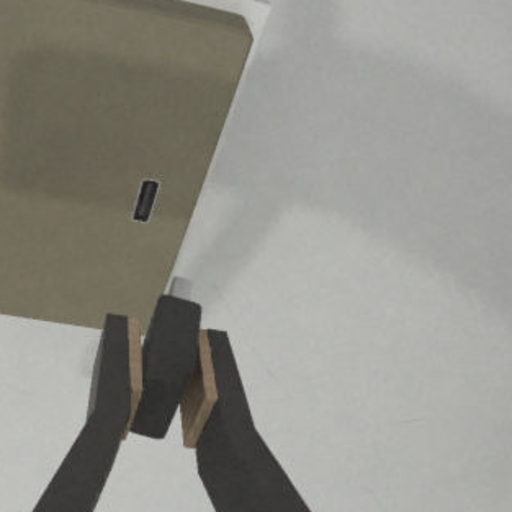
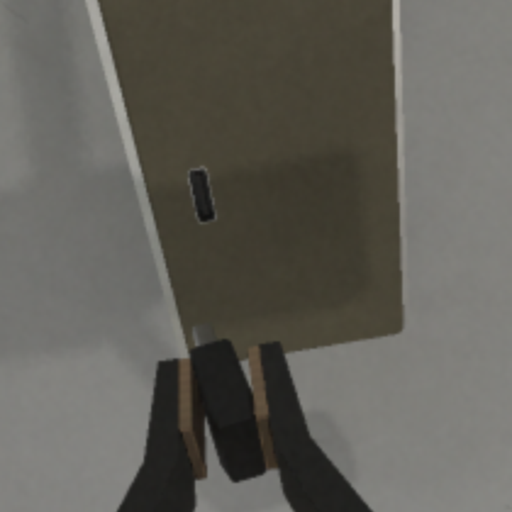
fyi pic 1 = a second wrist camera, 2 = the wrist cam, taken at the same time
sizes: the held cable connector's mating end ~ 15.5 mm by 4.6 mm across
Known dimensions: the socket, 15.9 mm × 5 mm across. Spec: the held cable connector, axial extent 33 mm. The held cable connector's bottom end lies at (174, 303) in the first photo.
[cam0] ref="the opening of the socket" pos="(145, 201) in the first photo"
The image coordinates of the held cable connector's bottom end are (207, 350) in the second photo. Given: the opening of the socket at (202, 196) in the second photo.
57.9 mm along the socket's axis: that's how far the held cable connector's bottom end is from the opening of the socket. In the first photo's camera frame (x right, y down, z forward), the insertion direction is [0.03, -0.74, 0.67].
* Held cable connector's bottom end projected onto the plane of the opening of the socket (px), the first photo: (166, 161)
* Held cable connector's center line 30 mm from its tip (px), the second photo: (239, 441)
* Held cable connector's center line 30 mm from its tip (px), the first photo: (157, 400)
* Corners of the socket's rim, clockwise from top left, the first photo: (143, 179), (159, 182), (147, 222), (132, 219)
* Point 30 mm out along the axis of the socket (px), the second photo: (203, 237)
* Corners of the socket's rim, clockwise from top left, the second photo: (188, 171), (205, 167), (215, 219), (199, 222)
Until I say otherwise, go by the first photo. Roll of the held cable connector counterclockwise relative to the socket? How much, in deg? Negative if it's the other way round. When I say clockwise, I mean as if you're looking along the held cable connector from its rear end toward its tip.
0
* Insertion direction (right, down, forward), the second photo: [0.02, -0.55, 0.83]
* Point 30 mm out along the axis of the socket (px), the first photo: (146, 267)
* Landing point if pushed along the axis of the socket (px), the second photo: (204, 246)
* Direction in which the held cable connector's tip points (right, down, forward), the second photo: [-0.17, -0.59, 0.79]
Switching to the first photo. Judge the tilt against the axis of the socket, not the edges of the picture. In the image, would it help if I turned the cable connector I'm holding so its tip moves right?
No
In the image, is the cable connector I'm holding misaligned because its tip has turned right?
Yes
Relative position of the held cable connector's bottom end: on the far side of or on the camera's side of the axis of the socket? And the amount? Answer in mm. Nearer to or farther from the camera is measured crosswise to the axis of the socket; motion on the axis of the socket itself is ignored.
Camera's side, 14 mm
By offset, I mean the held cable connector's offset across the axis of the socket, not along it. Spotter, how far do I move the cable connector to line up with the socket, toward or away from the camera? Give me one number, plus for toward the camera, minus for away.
-14 mm
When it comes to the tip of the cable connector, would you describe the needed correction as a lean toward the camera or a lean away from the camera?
Toward
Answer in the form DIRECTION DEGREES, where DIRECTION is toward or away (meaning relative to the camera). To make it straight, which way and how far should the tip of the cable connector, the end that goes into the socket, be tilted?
toward 8
